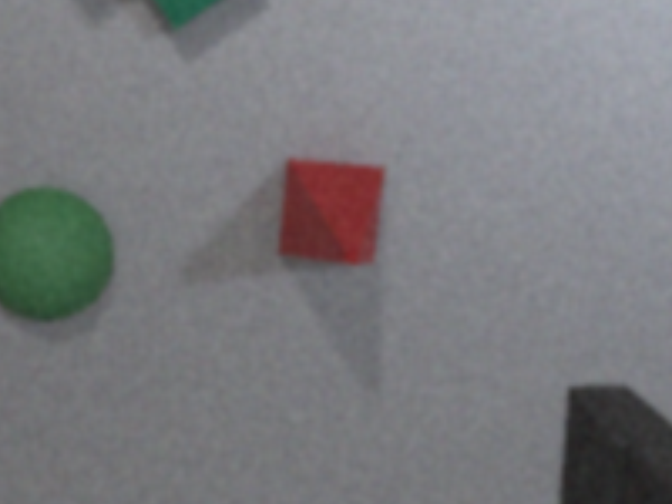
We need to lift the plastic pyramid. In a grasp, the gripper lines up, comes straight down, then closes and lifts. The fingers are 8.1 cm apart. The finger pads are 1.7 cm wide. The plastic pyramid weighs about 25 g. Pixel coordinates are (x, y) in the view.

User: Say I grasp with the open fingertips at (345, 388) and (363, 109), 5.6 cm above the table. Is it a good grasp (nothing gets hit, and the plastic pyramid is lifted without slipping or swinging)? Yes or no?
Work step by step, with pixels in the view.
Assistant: Way in: clear.
The fingers overlap it by 1.3 cm from their tips.
Width at the pads: 0.9 cm
Once gripped, the pads press on it about 10° from head-on.
Weight: about 25 g
Center of mass: (336, 222), 0.0 cm horizontally from the middle of where it's gripped
The pads can hold that.
Answer: Yes
